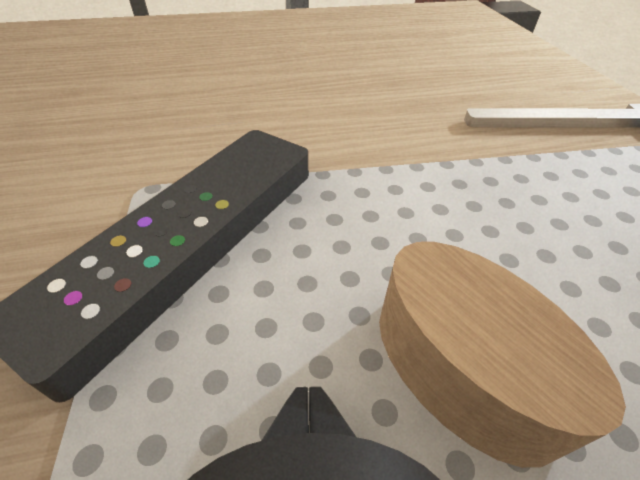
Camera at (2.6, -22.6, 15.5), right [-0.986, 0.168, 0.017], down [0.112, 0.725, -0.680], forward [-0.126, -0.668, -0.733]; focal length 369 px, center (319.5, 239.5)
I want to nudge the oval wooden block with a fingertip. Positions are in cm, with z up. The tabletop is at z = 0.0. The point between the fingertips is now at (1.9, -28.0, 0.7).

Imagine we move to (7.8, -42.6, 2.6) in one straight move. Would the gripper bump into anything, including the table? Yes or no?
Yes

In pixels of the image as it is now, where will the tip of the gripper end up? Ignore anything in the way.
(175, 152)

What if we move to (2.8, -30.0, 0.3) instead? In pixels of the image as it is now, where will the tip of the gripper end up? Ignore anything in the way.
(281, 353)
